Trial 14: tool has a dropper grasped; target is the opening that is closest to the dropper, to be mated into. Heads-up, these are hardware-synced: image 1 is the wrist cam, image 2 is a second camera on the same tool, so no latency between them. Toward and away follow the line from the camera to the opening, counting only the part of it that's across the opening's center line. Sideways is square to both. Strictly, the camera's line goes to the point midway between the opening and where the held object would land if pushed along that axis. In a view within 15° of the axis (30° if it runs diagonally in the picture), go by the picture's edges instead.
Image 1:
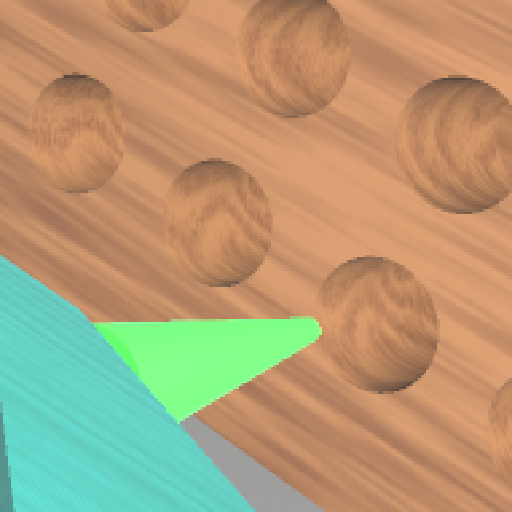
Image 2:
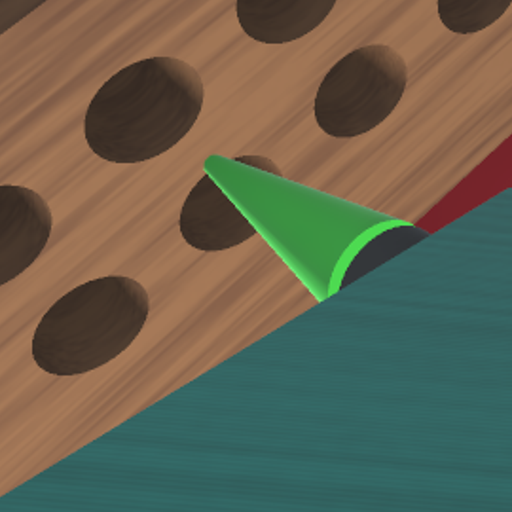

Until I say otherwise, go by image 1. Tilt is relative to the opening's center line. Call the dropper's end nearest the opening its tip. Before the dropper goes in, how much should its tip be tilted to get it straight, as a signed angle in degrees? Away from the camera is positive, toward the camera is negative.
+10°
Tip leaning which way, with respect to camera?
Toward the camera.
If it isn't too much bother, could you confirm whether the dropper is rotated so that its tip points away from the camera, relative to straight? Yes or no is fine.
No
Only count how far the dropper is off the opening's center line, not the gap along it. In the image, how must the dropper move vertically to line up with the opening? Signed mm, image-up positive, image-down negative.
-0.8 mm
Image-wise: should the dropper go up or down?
Down
